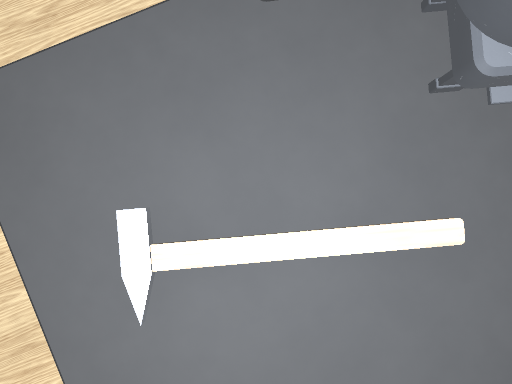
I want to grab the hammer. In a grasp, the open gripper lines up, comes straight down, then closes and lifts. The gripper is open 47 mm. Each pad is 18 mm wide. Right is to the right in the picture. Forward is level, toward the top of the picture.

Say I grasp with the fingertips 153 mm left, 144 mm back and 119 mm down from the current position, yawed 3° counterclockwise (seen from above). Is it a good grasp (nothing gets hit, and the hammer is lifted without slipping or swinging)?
Yes
